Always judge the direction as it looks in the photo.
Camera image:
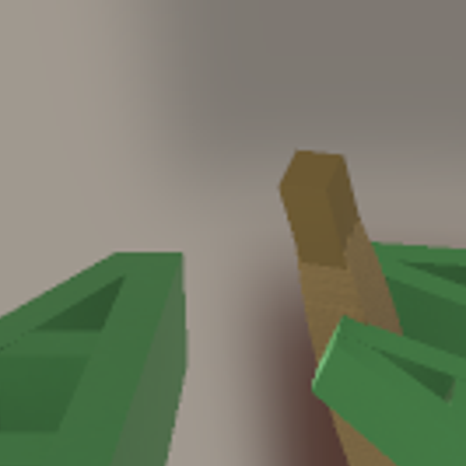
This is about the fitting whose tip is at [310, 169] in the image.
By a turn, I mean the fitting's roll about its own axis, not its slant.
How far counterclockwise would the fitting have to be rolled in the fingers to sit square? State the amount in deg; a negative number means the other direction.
+9
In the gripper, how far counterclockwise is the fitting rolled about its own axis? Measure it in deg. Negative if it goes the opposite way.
-9
